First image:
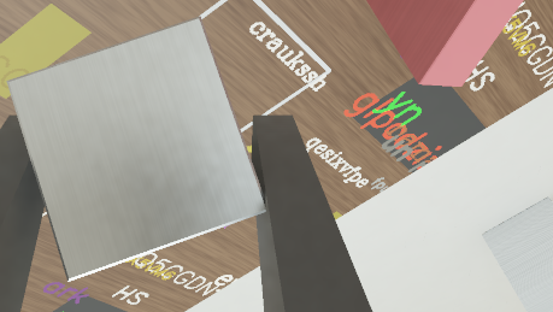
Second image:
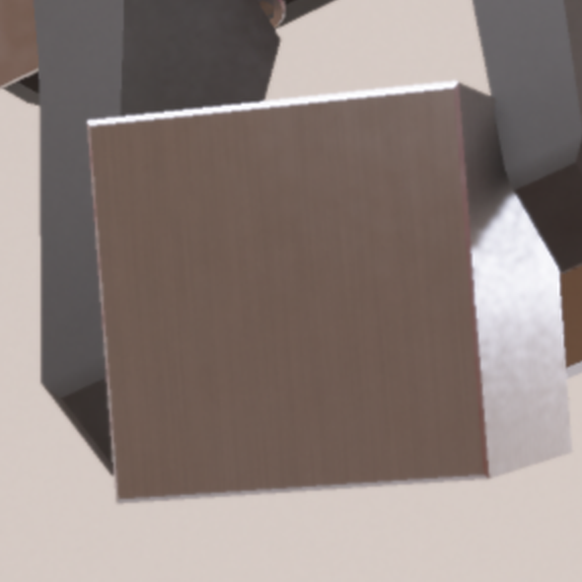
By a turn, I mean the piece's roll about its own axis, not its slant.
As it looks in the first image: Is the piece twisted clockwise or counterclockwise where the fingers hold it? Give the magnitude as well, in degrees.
counterclockwise, 19°

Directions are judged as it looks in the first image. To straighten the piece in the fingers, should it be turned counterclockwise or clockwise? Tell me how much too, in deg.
clockwise, 19°
